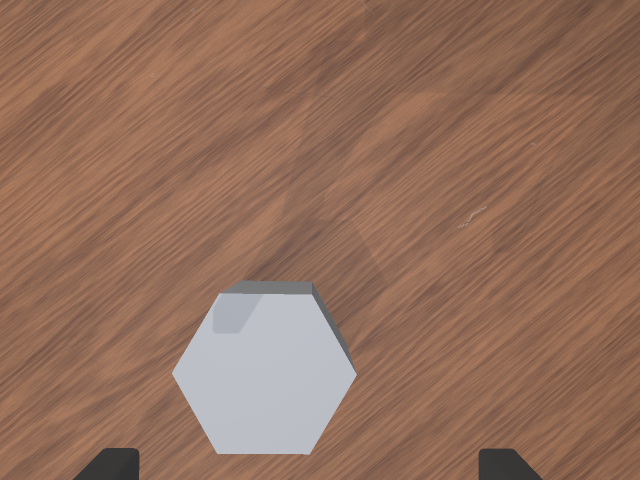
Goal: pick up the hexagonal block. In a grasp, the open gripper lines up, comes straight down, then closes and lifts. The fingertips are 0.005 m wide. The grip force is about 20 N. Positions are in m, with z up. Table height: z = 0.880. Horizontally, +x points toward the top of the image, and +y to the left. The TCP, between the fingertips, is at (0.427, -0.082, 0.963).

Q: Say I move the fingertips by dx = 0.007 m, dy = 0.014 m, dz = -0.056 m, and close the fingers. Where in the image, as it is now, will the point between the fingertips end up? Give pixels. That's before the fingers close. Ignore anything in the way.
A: (271, 361)

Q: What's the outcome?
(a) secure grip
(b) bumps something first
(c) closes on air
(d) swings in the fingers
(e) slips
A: a

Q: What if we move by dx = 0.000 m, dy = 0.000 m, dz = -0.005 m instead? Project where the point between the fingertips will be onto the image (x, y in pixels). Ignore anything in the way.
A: (310, 455)

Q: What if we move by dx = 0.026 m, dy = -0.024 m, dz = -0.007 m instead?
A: (413, 336)
